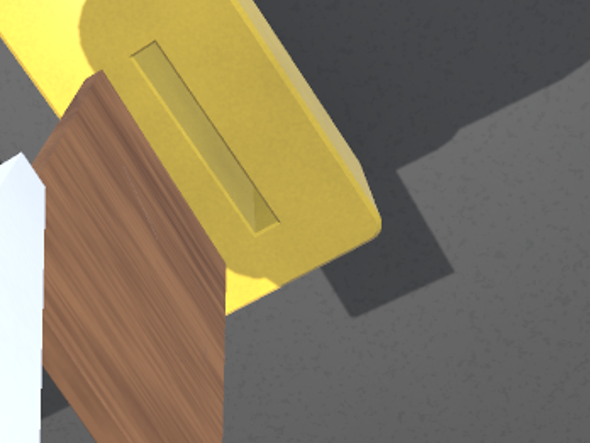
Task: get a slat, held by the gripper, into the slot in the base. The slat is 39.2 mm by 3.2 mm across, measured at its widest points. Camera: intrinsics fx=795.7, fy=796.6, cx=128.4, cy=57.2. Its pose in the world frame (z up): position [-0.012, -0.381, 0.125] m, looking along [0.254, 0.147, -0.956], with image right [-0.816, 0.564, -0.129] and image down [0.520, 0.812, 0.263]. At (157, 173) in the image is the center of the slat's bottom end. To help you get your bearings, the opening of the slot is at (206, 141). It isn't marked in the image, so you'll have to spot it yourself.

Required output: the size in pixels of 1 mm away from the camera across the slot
5.1
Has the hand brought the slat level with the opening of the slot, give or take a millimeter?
no
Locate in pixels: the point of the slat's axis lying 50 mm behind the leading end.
(112, 366)
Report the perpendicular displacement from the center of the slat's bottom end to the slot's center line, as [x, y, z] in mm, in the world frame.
[-5.9, 4.5, 0.0]
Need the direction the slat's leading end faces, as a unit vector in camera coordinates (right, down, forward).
[0.13, -0.26, 0.96]
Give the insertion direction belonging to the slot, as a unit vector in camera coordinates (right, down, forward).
[0.13, -0.26, 0.96]
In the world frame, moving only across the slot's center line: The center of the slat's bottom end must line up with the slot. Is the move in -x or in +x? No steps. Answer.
-x
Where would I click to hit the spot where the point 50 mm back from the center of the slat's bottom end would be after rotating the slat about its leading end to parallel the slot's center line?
(112, 366)
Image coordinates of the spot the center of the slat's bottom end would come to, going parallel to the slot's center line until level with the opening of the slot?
(165, 137)
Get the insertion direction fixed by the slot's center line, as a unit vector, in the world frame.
[0.00, 0.00, -1.00]
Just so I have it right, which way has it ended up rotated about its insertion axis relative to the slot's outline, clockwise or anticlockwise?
Clockwise
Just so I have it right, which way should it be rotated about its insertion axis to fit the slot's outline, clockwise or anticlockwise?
Anticlockwise
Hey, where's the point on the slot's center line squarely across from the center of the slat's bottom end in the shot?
(202, 177)
